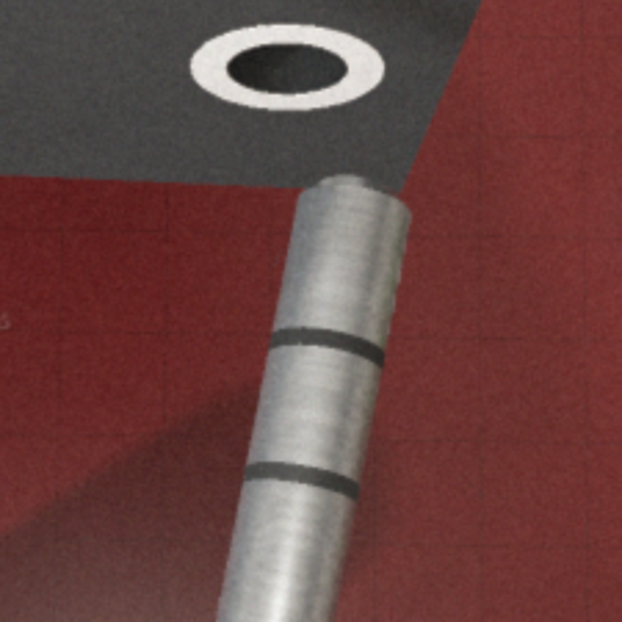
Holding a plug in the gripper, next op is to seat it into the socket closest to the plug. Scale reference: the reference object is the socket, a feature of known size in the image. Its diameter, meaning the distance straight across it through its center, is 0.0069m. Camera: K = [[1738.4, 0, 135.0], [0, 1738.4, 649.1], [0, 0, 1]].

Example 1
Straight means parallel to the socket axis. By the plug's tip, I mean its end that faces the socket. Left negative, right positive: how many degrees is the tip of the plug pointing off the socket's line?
8°
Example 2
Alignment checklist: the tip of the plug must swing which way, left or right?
left
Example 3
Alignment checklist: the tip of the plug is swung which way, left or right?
right
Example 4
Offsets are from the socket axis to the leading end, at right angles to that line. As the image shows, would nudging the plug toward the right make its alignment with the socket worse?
Yes
